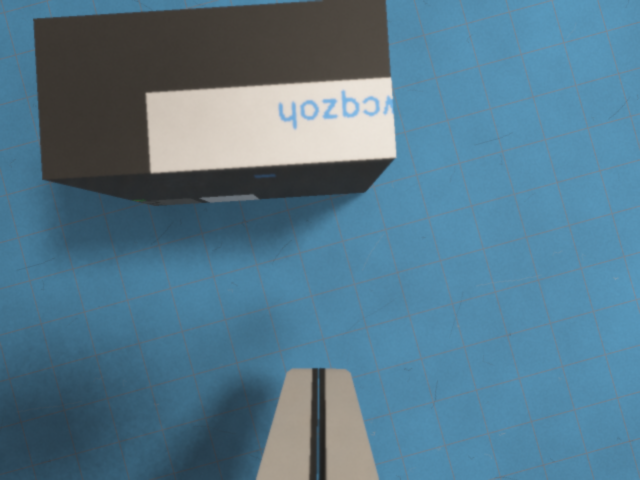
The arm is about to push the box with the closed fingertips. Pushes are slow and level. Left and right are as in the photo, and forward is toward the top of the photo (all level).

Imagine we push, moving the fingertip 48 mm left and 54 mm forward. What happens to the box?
It slides, and turns clockwise by about 15° (seen from above).

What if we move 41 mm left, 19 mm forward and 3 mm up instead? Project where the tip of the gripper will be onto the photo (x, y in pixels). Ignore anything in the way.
(140, 294)

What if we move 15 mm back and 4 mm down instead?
(318, 432)
